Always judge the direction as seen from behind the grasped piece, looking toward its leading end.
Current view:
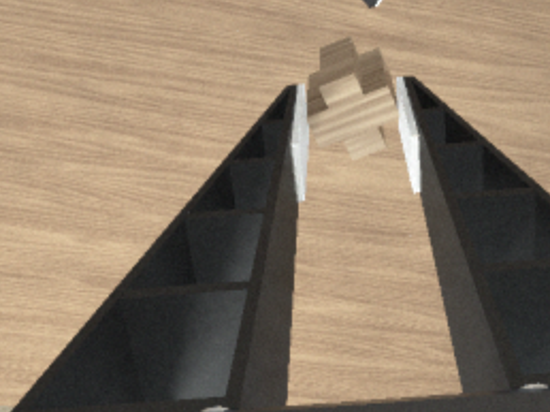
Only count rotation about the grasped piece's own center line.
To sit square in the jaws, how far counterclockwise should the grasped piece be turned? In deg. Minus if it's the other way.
-18
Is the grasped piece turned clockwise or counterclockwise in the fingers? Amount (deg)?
Counterclockwise, 18°
